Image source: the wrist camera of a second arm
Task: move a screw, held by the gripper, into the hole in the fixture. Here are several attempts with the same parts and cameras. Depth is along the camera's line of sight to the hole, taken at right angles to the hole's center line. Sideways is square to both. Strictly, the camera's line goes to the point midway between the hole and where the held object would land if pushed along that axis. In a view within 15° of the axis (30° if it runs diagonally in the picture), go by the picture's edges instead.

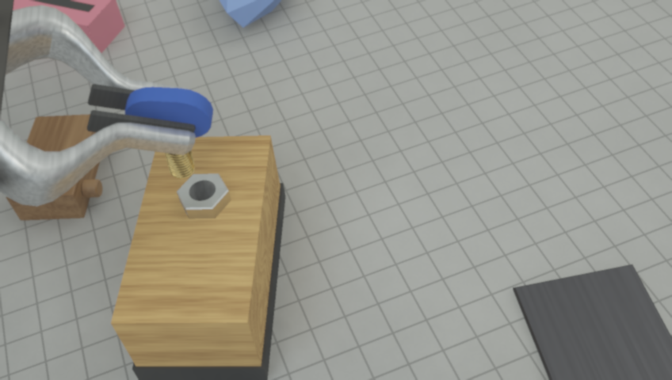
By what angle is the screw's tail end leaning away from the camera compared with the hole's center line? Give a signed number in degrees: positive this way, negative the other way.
-8

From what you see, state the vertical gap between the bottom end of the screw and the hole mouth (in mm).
11.3

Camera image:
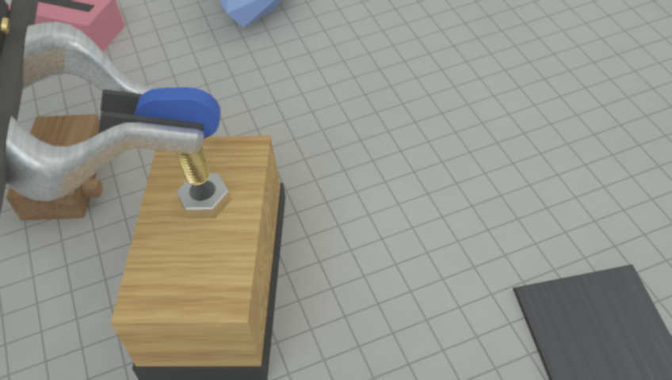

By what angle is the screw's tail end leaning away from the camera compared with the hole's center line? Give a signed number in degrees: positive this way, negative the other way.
0

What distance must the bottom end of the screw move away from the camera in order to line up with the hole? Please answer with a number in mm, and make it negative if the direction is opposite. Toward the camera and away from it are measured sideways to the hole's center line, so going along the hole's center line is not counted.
0.0

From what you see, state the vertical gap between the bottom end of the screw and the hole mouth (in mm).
7.0

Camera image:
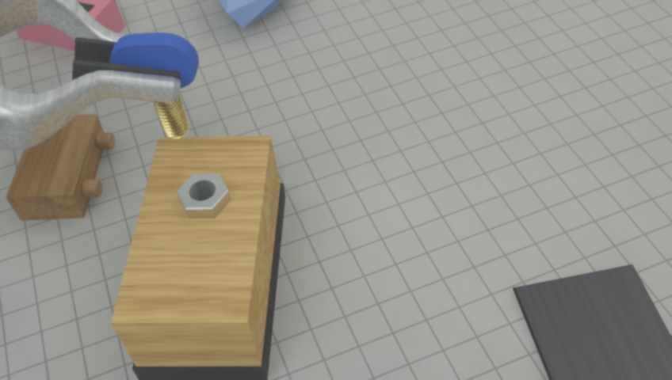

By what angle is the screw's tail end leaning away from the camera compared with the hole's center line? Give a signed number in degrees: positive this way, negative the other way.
0

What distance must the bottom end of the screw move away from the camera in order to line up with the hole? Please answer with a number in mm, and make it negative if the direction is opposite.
-7.3

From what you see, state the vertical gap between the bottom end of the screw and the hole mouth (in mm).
21.6

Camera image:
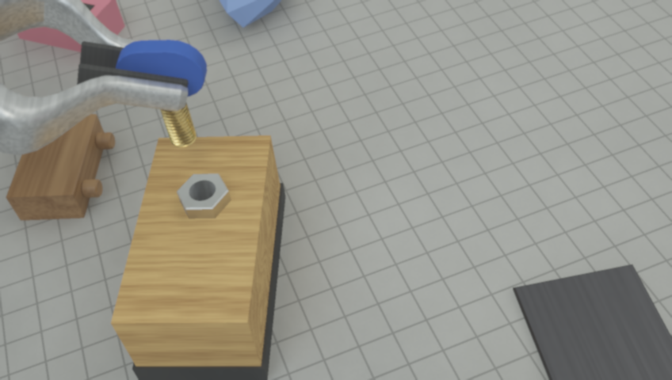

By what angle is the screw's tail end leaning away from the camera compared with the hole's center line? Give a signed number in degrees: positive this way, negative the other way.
0

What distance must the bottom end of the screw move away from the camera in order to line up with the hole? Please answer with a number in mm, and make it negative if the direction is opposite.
-1.3

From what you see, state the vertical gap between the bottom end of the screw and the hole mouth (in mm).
23.2

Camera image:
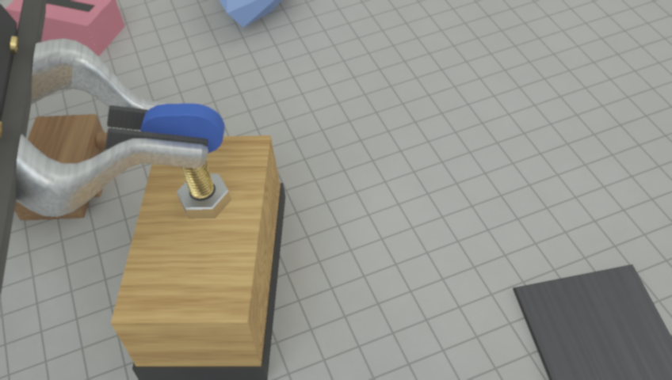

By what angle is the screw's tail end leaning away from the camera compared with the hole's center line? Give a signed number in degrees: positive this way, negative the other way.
0

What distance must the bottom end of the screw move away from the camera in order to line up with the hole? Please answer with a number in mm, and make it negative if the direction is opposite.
0.1

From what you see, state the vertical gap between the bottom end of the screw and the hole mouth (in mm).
0.6

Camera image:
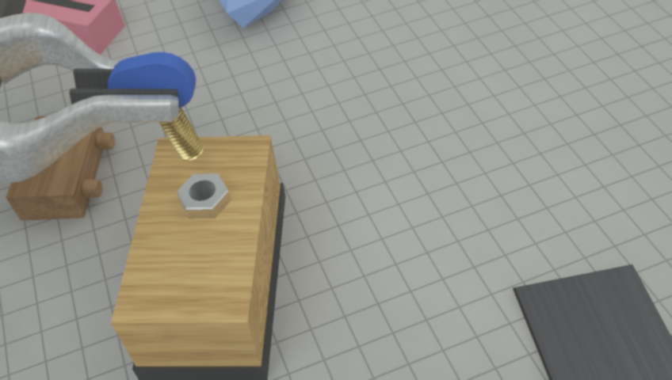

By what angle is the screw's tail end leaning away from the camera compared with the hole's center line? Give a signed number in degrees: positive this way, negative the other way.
7

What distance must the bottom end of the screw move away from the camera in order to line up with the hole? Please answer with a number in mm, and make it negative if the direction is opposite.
2.0

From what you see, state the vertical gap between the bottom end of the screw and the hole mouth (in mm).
19.9
